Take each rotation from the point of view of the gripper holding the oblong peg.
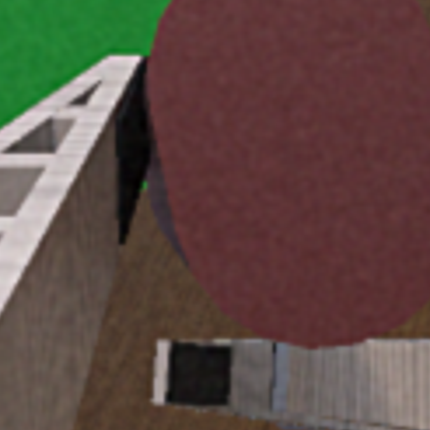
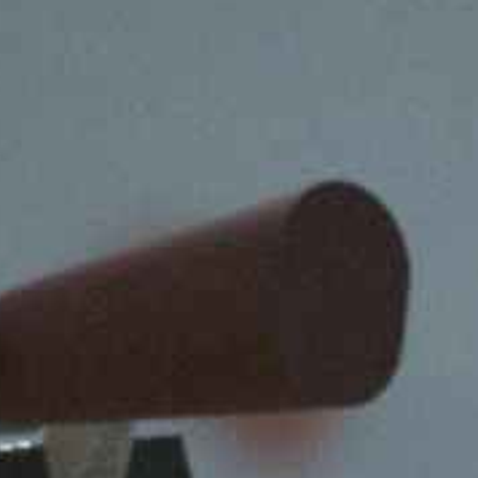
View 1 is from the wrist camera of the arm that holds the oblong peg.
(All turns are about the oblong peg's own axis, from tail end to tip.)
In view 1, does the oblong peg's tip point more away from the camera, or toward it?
away
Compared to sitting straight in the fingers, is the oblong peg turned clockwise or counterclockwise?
counterclockwise
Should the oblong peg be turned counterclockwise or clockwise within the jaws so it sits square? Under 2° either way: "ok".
clockwise
